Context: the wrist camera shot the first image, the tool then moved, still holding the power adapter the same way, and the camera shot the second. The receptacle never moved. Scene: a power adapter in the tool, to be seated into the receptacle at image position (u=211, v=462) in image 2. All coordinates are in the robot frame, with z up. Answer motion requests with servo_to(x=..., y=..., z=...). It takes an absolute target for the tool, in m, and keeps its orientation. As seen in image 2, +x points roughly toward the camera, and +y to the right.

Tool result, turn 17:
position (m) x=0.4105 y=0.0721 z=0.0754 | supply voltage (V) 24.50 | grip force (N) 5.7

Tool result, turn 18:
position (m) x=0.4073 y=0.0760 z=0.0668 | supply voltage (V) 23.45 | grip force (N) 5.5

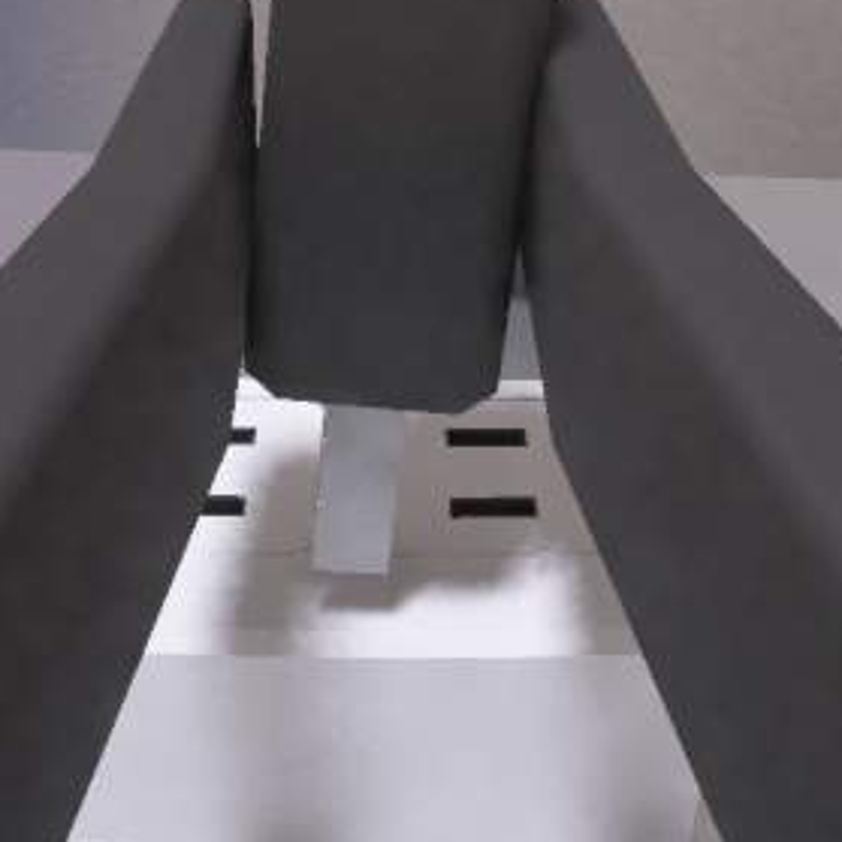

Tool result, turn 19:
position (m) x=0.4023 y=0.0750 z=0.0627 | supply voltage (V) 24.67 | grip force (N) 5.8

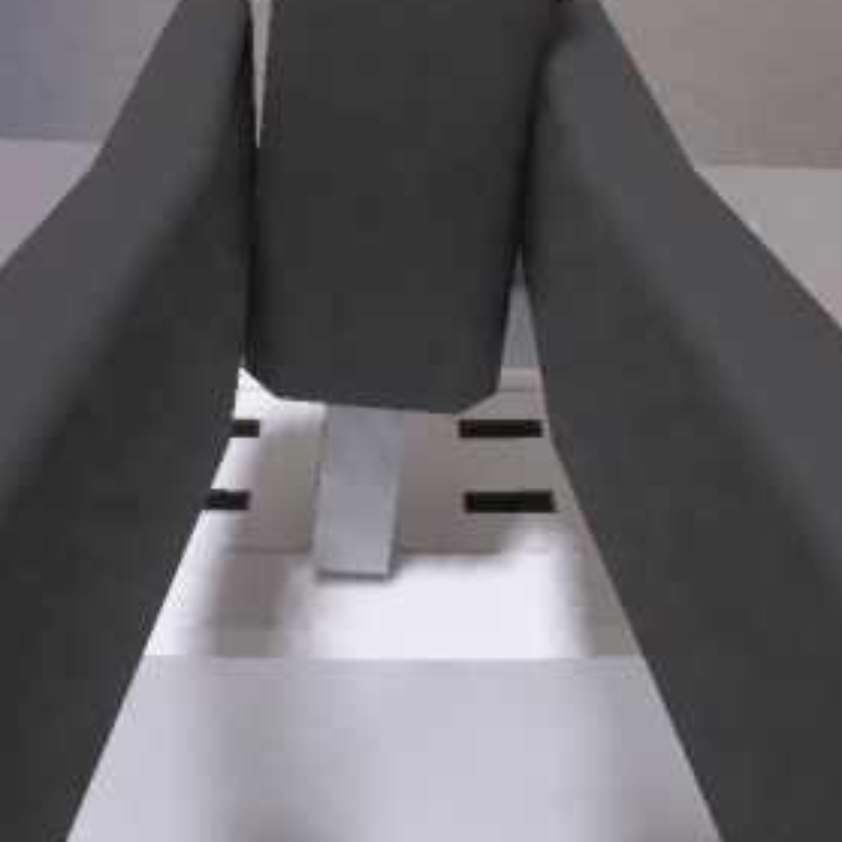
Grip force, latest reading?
5.8 N
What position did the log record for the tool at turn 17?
x=0.4105 y=0.0721 z=0.0754
